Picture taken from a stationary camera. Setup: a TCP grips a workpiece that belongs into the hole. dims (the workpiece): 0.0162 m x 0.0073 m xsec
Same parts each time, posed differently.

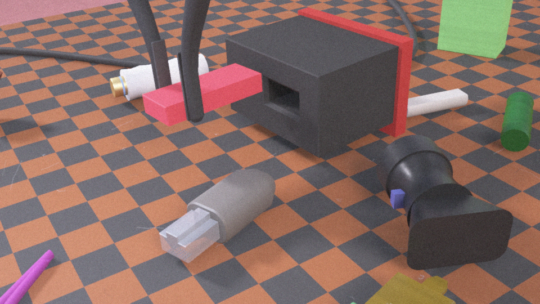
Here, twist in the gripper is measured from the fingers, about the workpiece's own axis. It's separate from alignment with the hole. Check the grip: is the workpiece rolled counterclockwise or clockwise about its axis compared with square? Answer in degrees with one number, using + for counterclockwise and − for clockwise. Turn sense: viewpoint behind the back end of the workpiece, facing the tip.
-1

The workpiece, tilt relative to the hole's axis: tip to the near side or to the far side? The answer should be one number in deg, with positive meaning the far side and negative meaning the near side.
1

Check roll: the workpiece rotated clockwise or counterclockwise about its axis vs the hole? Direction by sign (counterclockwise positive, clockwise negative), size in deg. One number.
2

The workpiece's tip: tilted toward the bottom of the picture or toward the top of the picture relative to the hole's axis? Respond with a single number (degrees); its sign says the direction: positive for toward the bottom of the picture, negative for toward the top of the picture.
0

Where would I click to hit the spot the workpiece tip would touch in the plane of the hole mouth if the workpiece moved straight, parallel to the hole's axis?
(263, 72)

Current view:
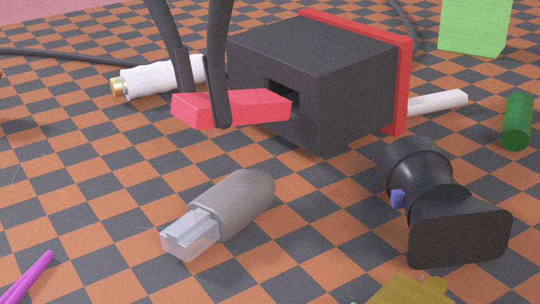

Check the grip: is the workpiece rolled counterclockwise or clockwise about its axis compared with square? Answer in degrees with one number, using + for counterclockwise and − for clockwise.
-9

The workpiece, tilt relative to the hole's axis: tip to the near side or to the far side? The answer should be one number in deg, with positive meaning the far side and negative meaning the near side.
8

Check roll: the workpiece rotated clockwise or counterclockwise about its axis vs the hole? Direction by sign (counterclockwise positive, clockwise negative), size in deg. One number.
0

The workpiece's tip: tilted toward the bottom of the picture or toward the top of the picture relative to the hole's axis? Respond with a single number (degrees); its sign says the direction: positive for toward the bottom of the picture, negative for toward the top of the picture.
13

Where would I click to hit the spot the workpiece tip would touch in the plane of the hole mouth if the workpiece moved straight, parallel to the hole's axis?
(285, 100)

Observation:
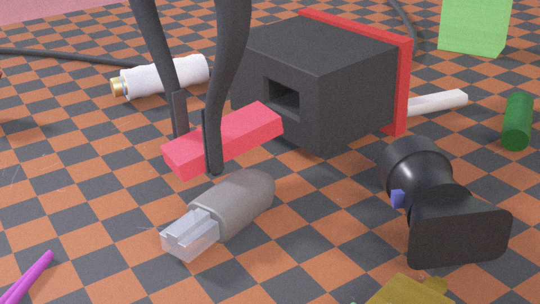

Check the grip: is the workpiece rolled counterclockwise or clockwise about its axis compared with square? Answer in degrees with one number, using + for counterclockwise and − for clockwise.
1

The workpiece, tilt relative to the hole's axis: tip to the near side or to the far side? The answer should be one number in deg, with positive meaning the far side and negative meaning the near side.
-11

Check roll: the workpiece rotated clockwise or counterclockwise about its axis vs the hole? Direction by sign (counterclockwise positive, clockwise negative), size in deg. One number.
0

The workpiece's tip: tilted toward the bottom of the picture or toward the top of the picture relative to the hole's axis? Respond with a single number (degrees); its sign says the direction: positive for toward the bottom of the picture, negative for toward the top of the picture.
-4

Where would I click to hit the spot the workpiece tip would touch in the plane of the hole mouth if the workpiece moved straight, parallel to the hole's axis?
(289, 108)

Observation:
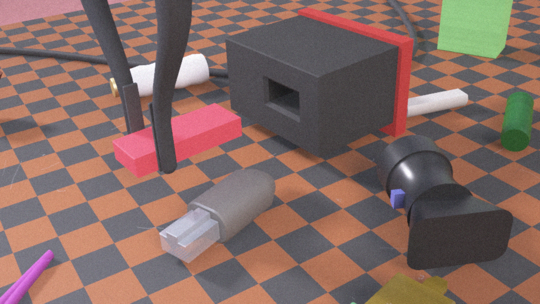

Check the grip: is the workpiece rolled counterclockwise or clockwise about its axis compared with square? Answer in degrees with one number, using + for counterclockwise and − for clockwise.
0

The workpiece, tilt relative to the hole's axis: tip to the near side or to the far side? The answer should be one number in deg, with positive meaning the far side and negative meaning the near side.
0

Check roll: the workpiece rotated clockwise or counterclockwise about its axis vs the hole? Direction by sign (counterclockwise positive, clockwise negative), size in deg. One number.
0

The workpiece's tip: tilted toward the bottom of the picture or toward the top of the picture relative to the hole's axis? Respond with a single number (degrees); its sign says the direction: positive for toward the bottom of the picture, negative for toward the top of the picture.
0

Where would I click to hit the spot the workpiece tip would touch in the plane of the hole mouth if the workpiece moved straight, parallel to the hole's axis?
(281, 98)

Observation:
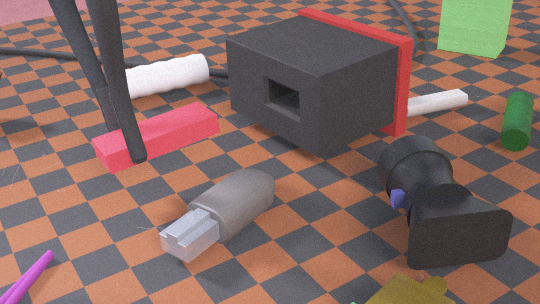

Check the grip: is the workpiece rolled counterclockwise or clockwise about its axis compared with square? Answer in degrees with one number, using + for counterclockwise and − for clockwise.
-14

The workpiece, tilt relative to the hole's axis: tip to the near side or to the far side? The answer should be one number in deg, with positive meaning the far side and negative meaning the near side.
-7

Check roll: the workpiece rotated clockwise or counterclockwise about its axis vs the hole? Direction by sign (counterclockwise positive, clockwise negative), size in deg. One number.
3

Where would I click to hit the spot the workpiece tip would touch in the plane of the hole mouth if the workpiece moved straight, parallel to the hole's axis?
(267, 94)

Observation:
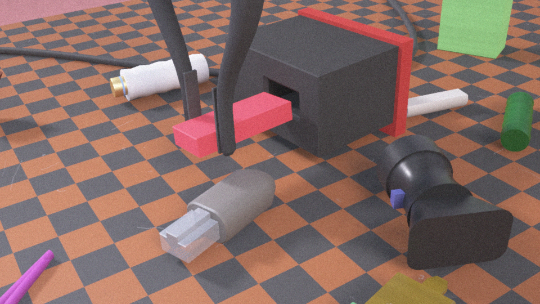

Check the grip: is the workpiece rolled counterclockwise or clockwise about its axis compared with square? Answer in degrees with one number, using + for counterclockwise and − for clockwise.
5

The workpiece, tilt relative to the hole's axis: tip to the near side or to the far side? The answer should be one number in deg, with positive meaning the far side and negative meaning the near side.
0

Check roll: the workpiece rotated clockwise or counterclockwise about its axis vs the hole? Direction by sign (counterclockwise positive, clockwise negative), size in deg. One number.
5

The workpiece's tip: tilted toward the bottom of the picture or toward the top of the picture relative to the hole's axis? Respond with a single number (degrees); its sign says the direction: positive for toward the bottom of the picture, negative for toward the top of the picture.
0

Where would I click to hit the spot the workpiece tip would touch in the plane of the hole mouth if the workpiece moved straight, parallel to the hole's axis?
(284, 102)

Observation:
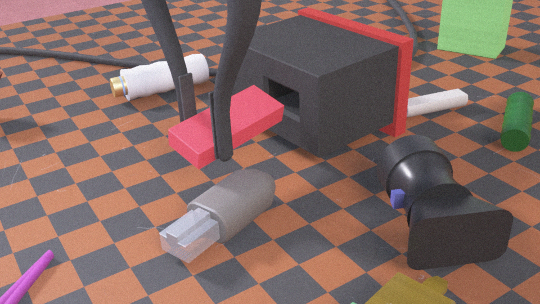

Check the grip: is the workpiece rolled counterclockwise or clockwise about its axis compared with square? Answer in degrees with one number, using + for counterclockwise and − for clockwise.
-15

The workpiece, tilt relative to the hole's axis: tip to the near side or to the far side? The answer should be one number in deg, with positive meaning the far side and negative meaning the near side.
5

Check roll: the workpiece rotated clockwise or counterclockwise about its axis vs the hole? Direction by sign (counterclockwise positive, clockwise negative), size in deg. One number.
-15

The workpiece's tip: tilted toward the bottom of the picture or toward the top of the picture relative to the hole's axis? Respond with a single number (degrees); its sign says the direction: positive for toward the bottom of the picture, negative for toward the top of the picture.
-6

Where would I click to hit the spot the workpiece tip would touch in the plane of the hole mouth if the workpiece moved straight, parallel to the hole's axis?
(280, 97)

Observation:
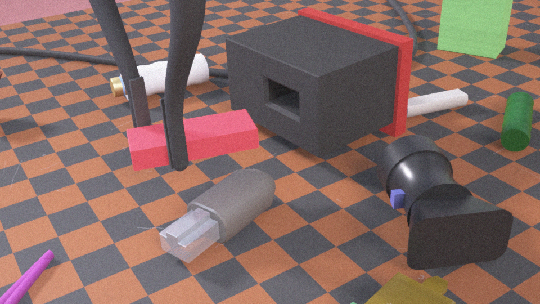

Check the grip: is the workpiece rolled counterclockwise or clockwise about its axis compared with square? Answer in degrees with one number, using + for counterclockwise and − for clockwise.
0

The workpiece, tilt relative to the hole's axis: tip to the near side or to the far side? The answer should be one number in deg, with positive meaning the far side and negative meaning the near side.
-19

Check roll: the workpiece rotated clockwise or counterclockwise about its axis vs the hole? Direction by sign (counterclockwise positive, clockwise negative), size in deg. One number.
1

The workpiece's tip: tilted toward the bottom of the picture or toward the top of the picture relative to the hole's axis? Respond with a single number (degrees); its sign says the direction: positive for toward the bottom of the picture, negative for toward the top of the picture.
12

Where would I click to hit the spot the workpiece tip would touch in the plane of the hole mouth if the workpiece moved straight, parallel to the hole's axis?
(306, 105)
